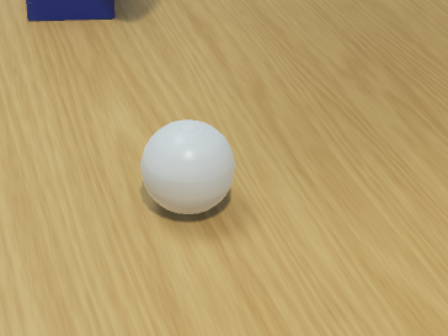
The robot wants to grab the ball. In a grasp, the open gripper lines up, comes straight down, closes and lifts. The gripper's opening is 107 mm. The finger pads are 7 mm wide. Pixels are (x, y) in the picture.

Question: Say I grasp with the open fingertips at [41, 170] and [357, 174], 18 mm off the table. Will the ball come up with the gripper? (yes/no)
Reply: yes
